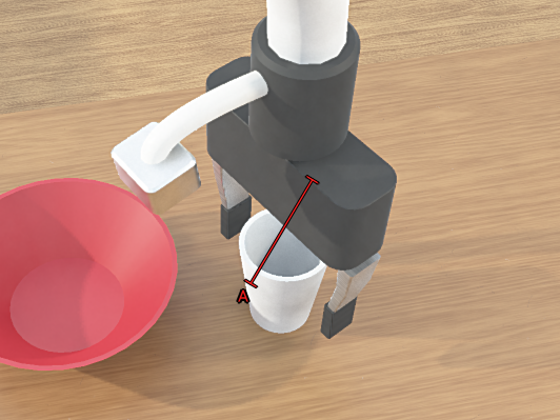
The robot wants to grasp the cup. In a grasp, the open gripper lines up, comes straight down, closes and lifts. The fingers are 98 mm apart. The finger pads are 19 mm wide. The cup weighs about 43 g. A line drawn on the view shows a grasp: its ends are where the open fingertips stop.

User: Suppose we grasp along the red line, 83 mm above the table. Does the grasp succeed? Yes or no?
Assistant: No
